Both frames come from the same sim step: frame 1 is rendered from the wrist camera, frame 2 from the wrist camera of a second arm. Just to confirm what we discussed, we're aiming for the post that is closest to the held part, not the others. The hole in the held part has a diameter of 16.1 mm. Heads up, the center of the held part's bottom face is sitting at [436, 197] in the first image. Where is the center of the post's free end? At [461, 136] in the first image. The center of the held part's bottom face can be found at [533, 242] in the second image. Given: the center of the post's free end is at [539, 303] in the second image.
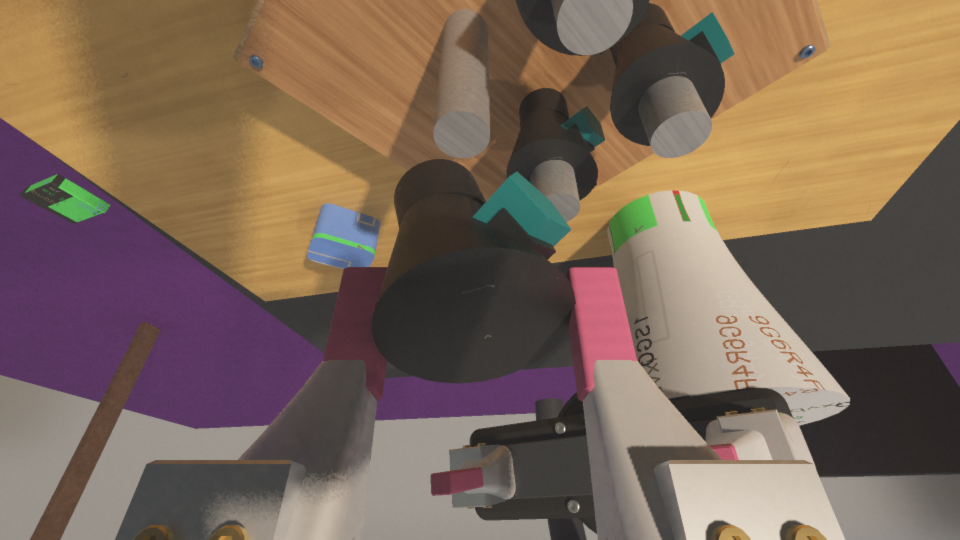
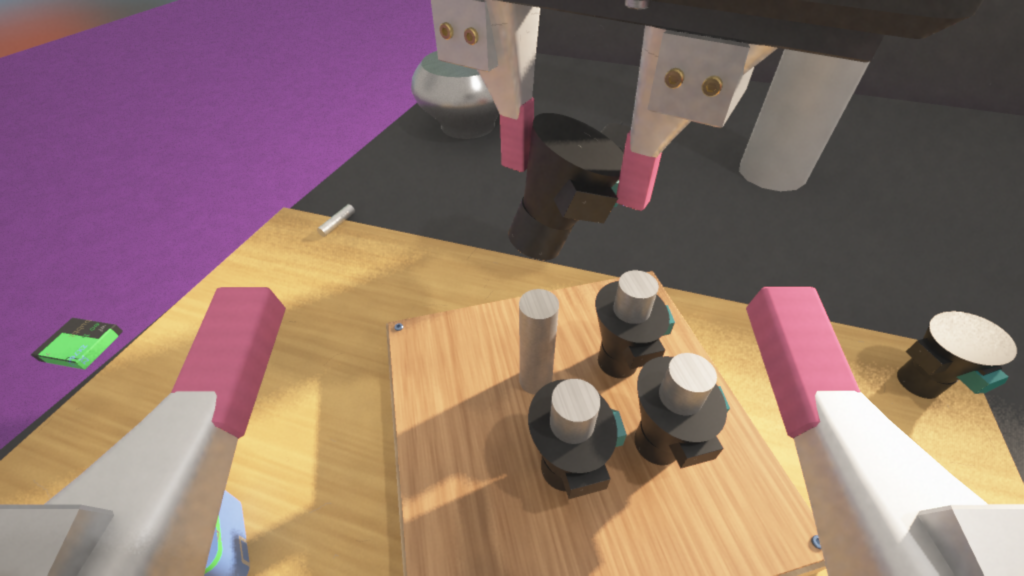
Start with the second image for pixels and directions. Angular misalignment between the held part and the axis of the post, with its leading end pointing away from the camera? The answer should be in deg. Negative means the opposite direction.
-5
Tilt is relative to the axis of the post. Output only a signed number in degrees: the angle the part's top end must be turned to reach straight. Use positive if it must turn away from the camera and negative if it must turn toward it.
-5
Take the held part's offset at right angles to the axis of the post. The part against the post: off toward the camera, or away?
away
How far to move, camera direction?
5.6 mm toward the camera.
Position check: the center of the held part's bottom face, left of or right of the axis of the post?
left
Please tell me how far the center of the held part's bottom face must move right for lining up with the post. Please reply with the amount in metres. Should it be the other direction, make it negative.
0.0027
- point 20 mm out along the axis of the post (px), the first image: [459, 188]
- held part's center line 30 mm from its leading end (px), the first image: [467, 285]
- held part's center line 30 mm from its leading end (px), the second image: [568, 170]
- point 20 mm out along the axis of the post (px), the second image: [540, 266]
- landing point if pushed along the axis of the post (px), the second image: [532, 292]
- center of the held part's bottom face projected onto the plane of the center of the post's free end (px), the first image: [442, 124]
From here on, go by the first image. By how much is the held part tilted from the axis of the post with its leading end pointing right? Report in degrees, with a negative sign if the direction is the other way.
-13
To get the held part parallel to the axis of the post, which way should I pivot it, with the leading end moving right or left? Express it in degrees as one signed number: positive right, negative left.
13
